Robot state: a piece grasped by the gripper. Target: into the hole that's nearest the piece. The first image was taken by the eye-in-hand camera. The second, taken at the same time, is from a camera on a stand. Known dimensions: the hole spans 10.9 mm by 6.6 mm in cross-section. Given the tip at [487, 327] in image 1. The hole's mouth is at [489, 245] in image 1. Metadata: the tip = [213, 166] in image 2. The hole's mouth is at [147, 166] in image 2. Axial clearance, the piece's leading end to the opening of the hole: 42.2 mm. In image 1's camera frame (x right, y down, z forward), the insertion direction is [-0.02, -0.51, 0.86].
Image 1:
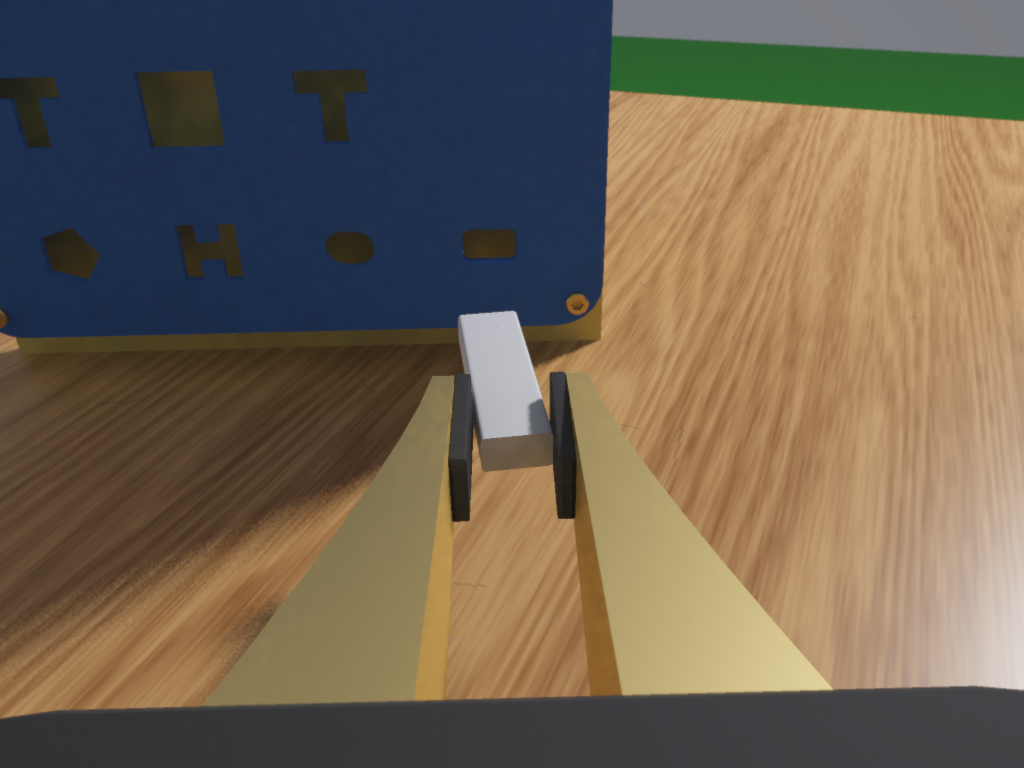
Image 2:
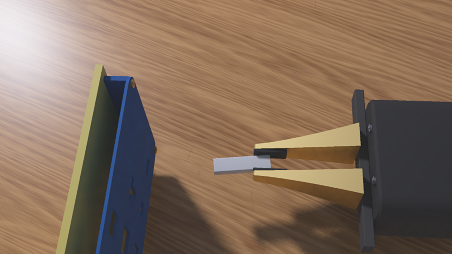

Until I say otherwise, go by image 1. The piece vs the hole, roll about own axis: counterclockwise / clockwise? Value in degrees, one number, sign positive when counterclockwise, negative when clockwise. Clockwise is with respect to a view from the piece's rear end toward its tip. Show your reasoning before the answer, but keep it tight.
Across its tip, its midline runs from [458, 329] to [516, 325]
Matched to the hole, that would run from [458, 329] to [516, 325]
So it's rolled about 0°
=> 0
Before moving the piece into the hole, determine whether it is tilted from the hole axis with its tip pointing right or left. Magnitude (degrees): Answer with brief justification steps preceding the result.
Tip at [487, 327]
30 mm back along its center line: [512, 430]
If it were straight, that would be at [485, 430]
The difference has a component of 26.6 px right
At about 7.44 px/mm, that's 26.6 / 7.44 = 3.6 mm
Its rear end leans asin(3.6 / 30) = 7° that way, so its tip points left
=> 7° left
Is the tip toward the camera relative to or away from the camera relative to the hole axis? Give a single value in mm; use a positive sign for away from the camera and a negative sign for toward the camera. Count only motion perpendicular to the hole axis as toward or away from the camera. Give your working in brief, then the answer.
Image 1: tip at [487, 327], hole at [489, 245]
Image 2: tip at [213, 166], hole at [147, 166]
Let g be the gap along the axis, d the offset away from image 1's camera, and s the offset to the right in image 1
s ≈ 0.0 mm
In image 1 it looks 13.1 mm out along the axis: 0.38 g + 0.93 d = 13.1
In image 2 it looks 40.8 mm out along the axis: 0.98 g + 0.18 d + 0.09 s = 40.8
Solving: g = 42.2 mm, d = -3.2 mm
=> -3.2
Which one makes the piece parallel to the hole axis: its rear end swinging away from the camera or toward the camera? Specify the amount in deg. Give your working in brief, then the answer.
If it were straight, the piece would be seen about 27° from end-on
It's seen about 28° from end-on
Its rear end leans 28 - 27 = 1° away from the camera, so its tip points toward the camera
=> 1° toward
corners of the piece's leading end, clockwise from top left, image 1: [457, 315], [516, 310], [517, 339], [459, 344]
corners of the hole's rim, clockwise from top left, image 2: [148, 156], [149, 160], [147, 176], [145, 172]
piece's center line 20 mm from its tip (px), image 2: [245, 164]
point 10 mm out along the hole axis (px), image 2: [163, 167]
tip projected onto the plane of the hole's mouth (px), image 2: [147, 164]
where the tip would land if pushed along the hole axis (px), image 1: [489, 232]
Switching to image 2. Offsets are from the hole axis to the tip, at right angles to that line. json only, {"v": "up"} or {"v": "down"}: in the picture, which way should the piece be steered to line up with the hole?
{"v": "down"}
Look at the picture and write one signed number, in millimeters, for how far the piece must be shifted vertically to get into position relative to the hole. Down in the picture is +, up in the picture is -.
+1.4 mm
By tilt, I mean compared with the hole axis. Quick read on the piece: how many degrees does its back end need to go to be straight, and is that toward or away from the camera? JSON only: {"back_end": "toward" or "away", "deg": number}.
{"back_end": "toward", "deg": 3}
